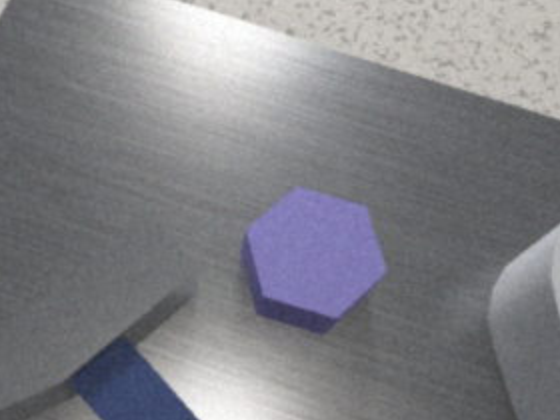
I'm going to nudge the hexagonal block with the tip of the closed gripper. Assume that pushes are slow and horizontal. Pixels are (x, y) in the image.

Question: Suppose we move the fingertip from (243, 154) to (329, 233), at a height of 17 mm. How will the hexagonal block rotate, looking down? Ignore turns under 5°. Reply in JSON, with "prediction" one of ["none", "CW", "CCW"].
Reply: {"prediction": "CW"}
